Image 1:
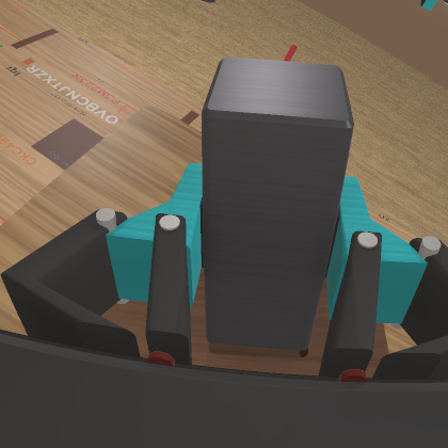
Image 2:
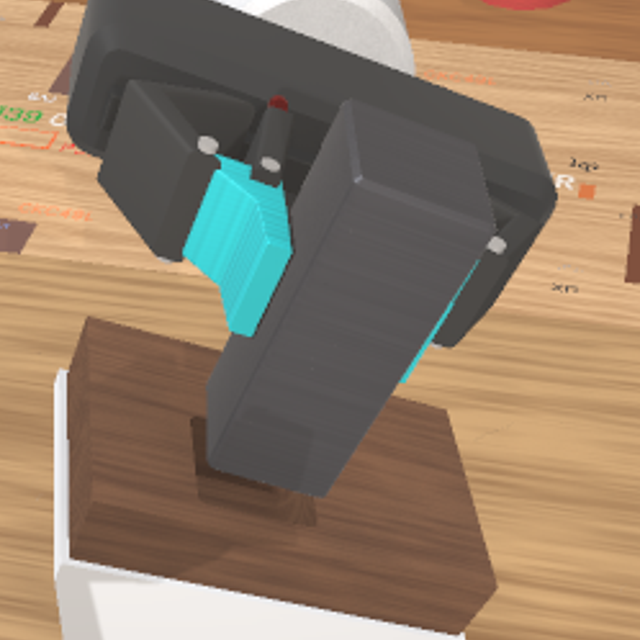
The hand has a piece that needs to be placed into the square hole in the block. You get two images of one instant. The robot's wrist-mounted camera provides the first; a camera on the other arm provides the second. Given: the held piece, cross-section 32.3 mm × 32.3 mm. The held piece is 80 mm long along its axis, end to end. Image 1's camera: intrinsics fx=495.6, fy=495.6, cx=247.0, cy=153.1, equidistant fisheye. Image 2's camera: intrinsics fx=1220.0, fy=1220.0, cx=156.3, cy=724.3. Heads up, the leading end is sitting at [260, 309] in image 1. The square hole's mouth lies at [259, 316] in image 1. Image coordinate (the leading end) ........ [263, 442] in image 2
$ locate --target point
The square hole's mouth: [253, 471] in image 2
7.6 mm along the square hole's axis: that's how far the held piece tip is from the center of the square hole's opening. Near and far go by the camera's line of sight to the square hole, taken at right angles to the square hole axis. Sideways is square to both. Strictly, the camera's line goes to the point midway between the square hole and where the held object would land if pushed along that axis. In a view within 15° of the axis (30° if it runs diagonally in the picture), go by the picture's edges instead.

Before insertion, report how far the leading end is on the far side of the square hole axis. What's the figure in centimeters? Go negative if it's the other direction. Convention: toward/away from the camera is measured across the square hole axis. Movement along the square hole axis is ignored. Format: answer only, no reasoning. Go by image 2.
0.25
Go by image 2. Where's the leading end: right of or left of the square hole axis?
Left
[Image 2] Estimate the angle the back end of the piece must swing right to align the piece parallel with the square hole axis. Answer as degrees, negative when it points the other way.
-1.1
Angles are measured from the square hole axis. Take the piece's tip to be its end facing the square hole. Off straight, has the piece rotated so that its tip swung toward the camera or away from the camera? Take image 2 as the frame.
Away from the camera
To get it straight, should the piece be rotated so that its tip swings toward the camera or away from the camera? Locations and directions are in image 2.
Toward the camera
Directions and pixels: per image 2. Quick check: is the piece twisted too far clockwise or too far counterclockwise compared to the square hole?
clockwise
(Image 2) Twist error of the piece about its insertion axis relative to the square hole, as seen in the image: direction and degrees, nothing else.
clockwise 3.3°
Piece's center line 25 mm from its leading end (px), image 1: [265, 256]
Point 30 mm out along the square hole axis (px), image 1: [265, 258]
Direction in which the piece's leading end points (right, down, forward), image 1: [-0.04, 0.84, 0.54]
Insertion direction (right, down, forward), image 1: [-0.05, 0.82, 0.57]
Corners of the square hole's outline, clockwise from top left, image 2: [189, 414], [303, 442], [319, 529], [198, 502]
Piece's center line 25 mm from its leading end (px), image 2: [305, 367]
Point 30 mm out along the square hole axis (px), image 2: [301, 380]
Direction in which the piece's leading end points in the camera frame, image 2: [-0.33, 0.54, 0.77]
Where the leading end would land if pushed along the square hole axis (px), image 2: [252, 463]
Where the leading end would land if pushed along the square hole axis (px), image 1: [258, 322]
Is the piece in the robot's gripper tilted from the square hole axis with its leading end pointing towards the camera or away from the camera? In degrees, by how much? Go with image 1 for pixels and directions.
2.0 degrees towards
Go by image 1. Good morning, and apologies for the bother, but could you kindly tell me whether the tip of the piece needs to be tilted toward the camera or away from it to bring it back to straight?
Away
